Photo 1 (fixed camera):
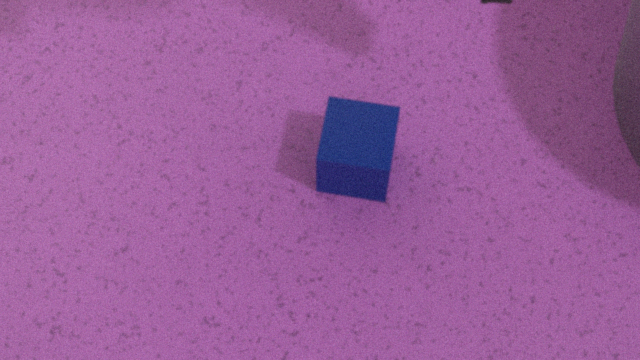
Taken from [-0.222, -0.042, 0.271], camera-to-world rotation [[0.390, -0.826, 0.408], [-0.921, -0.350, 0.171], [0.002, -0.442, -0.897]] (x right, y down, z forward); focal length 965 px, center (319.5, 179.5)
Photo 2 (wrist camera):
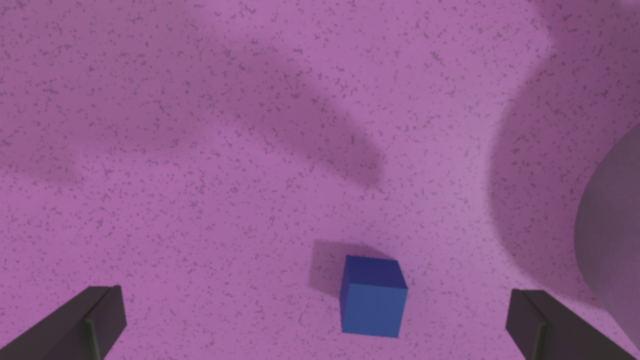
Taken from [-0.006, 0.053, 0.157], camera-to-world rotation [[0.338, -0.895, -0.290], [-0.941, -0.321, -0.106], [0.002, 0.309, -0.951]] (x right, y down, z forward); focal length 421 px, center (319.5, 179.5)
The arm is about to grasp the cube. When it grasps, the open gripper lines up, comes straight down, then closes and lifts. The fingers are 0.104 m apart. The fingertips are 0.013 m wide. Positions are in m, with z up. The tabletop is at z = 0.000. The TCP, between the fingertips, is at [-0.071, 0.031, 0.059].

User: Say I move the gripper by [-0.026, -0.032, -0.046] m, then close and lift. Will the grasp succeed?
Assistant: Yes.

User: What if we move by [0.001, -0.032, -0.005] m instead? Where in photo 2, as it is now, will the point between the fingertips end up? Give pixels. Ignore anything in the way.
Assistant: [420, 325]

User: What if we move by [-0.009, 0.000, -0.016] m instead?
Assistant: [307, 298]

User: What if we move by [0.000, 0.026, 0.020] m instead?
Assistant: [202, 325]

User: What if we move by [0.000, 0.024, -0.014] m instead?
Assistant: [239, 254]

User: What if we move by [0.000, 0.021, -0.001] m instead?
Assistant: [241, 281]

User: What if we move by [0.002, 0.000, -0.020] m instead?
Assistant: [319, 263]

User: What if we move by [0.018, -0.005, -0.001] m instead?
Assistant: [357, 253]
